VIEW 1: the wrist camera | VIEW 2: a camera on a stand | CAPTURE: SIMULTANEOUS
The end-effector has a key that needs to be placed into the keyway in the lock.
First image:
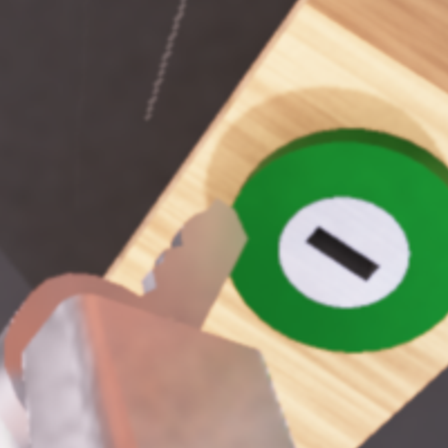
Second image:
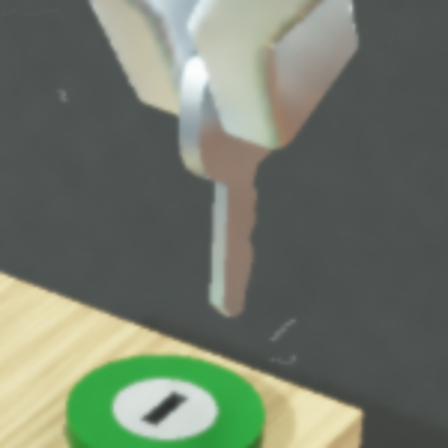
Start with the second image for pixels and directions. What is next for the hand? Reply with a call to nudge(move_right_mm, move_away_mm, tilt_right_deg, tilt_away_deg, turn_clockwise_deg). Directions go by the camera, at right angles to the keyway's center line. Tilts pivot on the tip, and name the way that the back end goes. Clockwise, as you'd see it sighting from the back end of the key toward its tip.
nudge(-8.0, -11.6, 1, -1, -3)
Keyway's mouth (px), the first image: (342, 253)
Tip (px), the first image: (220, 209)
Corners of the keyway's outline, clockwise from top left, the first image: (318, 224), (381, 266), (366, 282), (304, 241)
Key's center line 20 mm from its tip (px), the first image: (163, 312)
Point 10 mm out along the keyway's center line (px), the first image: (325, 300)
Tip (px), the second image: (232, 312)
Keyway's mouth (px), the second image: (164, 408)
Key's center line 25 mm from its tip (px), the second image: (239, 145)
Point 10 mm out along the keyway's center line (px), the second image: (167, 345)
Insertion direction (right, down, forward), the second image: [0.06, 0.81, 0.58]
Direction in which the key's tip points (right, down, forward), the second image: [0.08, 0.82, 0.57]
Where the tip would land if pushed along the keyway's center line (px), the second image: (228, 362)
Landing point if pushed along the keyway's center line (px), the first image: (238, 176)

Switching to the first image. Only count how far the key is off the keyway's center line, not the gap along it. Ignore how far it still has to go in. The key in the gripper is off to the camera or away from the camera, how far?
To the camera, 4.3 mm.
